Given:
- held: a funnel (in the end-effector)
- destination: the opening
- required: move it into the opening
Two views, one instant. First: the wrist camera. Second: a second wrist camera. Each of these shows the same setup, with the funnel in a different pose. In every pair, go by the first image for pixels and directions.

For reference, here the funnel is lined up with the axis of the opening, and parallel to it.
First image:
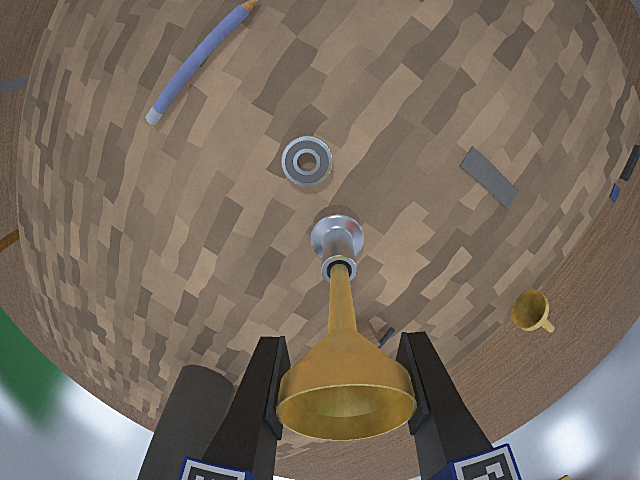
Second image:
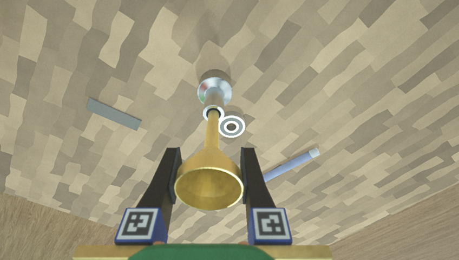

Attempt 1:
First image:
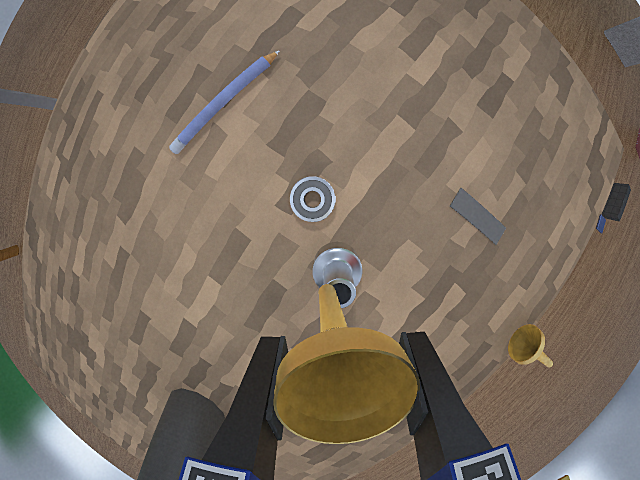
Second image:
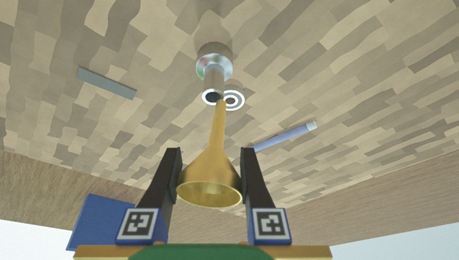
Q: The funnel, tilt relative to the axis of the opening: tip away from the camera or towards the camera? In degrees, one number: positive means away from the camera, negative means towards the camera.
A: 0
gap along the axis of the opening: 3.6 mm

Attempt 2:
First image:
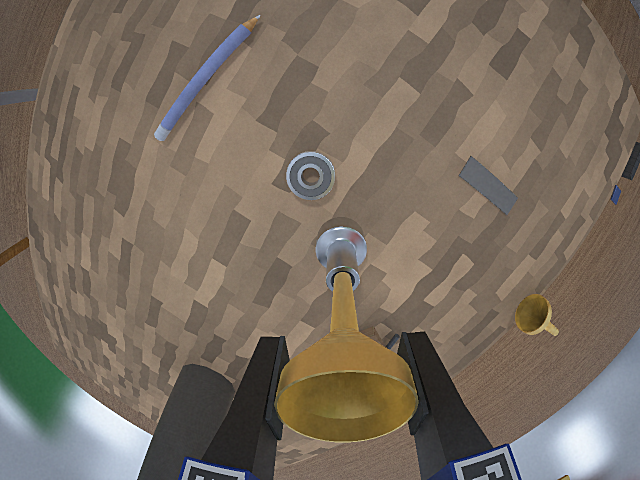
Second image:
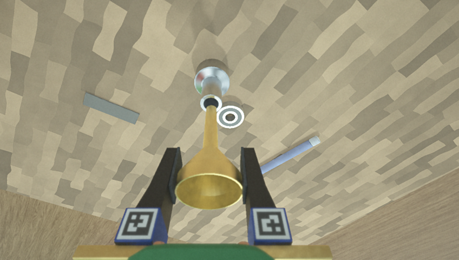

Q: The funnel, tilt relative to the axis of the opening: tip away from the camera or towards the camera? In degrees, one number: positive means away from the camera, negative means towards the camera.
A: 4
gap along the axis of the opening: 3.3 mm

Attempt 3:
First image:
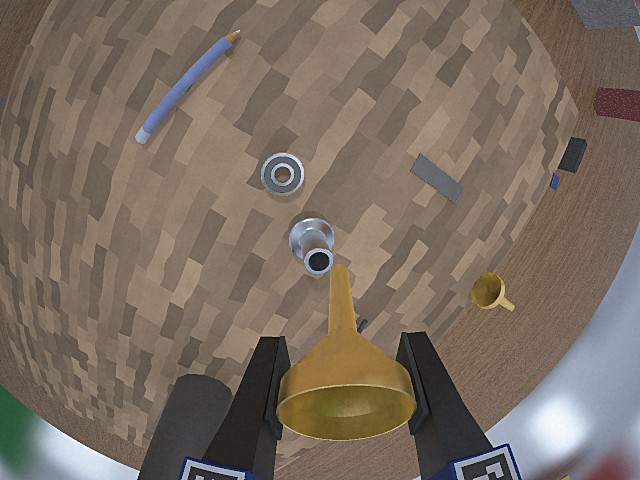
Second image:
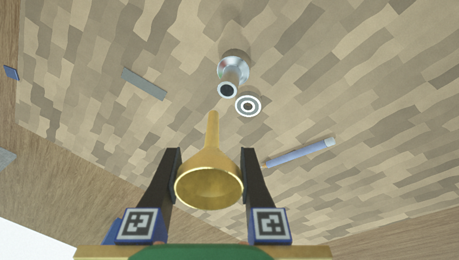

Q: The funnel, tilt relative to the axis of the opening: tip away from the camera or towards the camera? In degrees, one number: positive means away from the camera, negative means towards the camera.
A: -1
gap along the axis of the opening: 28.4 mm

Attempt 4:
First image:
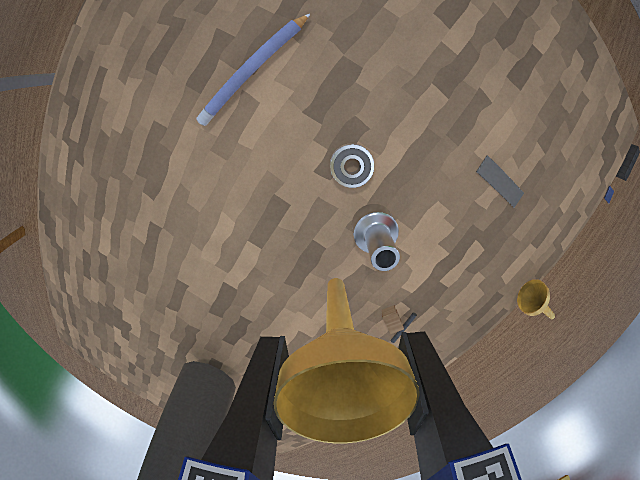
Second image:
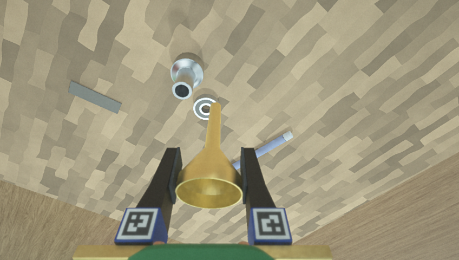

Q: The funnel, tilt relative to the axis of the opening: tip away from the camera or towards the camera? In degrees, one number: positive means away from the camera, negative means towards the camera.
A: 10
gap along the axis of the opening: 26.6 mm

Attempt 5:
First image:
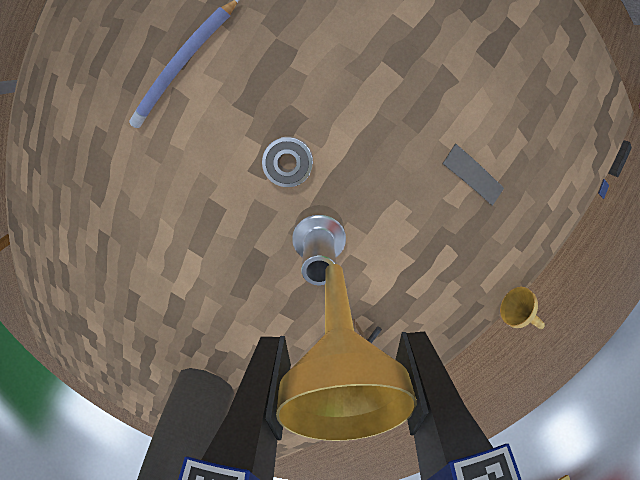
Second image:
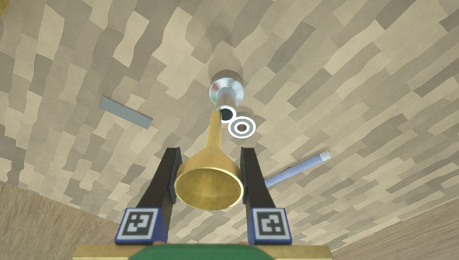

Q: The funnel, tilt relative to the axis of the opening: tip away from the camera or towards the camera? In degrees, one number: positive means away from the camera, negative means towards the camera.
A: 0
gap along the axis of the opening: 0.2 mm
